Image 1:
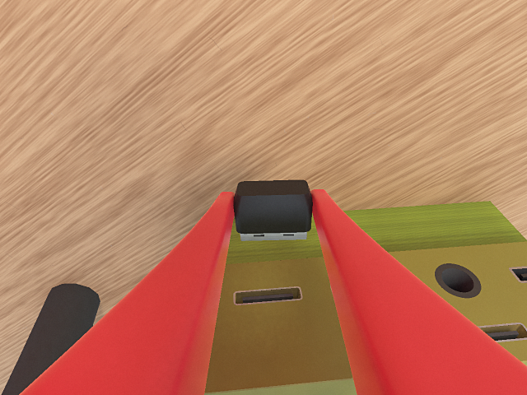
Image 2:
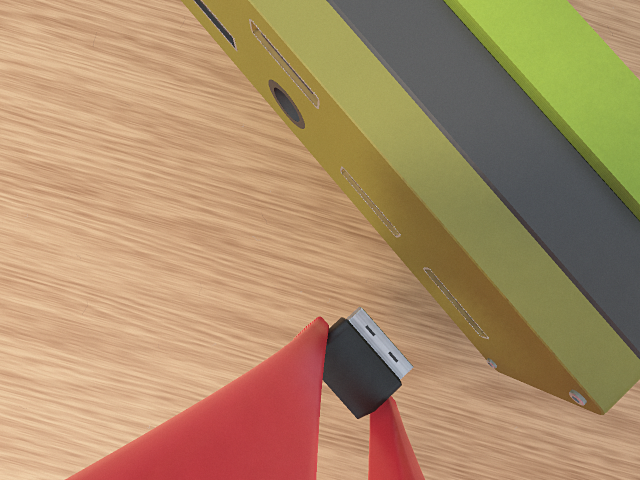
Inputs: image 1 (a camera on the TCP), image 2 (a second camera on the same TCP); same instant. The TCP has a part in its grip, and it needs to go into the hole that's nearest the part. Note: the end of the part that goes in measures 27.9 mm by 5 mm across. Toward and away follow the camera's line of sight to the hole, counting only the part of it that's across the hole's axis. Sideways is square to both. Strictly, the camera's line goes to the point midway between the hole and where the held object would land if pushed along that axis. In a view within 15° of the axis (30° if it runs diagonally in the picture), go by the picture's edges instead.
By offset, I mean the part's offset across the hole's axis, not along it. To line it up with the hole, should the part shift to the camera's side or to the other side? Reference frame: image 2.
the camera's side
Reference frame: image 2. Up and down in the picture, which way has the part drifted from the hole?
Up
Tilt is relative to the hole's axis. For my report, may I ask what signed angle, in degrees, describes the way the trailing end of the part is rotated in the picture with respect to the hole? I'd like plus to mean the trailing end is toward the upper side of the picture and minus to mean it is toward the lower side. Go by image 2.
-2°
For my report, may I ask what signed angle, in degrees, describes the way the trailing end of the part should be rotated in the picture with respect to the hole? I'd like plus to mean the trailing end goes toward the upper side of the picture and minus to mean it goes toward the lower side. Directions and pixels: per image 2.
+2°
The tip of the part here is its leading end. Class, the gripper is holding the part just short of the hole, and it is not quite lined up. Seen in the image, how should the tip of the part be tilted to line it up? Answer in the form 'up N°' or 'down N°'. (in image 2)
down 2°
